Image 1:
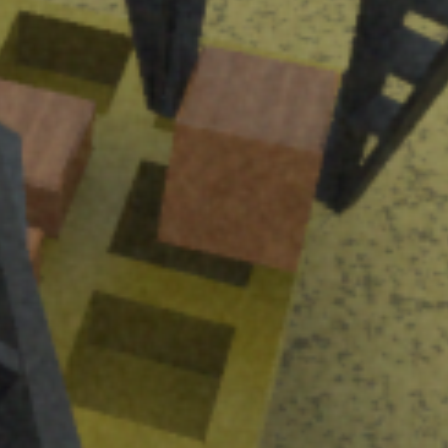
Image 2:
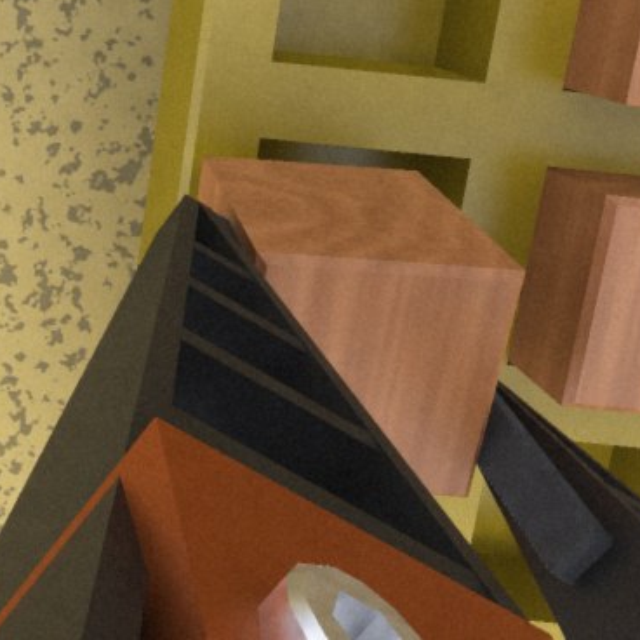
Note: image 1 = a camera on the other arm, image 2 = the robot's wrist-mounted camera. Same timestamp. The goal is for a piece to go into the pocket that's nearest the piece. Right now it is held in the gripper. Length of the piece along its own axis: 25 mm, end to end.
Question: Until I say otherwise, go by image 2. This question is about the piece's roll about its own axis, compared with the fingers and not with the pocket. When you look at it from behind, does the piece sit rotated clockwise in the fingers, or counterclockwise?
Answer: counterclockwise
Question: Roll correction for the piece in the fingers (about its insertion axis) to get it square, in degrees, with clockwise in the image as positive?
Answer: 27.5°
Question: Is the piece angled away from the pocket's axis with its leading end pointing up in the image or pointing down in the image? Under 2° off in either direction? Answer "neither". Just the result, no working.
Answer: Up
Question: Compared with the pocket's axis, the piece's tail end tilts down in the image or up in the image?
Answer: Down
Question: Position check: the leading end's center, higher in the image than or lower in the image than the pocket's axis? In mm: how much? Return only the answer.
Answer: 0.1 mm lower
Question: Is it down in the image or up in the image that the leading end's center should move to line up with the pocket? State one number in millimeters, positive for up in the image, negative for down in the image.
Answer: 0.1
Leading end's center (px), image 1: [236, 217]
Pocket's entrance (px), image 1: [191, 221]
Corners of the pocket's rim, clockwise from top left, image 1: [140, 158], [273, 191], [246, 288], [106, 252]
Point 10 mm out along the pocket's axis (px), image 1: [199, 179]
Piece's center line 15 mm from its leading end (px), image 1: [250, 145]
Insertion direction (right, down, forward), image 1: [-0.03, 0.71, 0.70]
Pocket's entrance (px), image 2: [348, 249]
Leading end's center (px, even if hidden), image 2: [291, 257]
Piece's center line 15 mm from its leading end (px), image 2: [333, 325]
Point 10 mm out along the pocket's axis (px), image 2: [380, 279]
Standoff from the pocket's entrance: 2.7 mm
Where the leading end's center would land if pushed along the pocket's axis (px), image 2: [284, 250]
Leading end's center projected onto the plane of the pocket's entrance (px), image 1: [234, 228]
